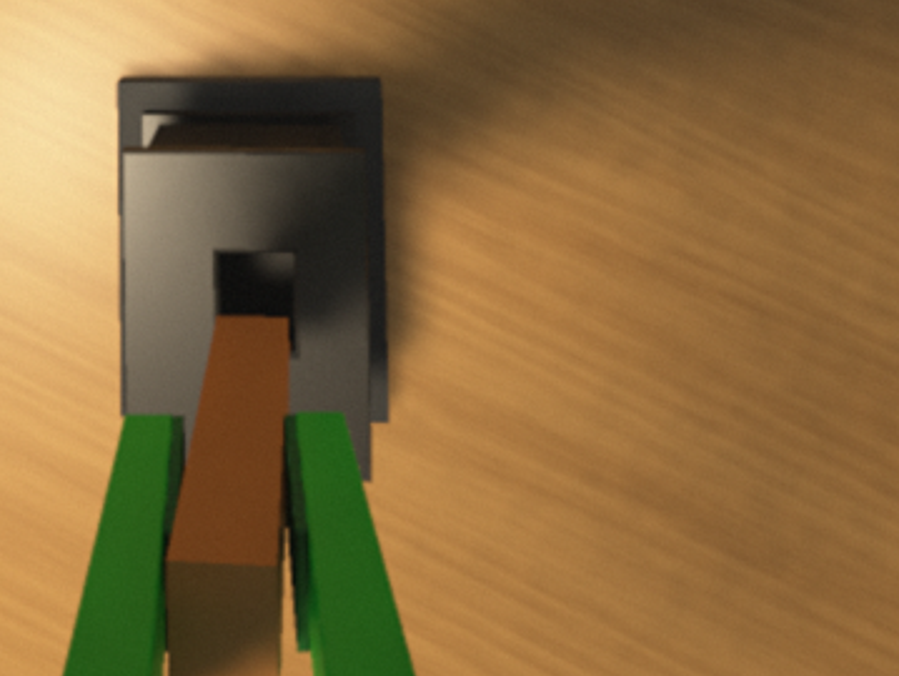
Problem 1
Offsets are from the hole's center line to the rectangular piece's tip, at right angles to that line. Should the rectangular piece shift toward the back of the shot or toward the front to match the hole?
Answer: Toward the front
